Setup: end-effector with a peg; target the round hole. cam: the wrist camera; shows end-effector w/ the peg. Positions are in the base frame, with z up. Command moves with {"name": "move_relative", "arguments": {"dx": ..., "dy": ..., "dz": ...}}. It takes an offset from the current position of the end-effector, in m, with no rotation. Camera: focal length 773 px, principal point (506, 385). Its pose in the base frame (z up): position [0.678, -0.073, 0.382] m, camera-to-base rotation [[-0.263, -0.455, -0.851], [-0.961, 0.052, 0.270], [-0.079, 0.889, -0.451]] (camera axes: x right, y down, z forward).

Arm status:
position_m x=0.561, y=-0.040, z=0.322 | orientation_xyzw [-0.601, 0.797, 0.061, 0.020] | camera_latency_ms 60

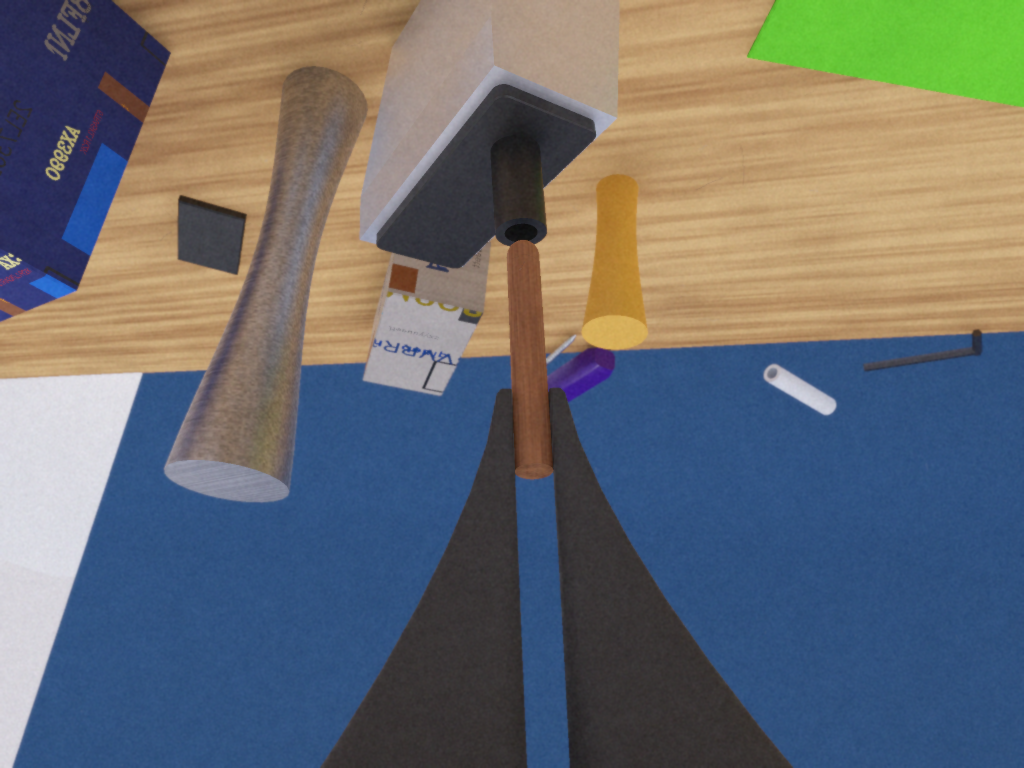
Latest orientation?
[-0.601, 0.797, 0.061, 0.020]
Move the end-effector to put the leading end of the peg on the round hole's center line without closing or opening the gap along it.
{"name": "move_relative", "arguments": {"dx": -0.001, "dy": 0.000, "dz": 0.000}}
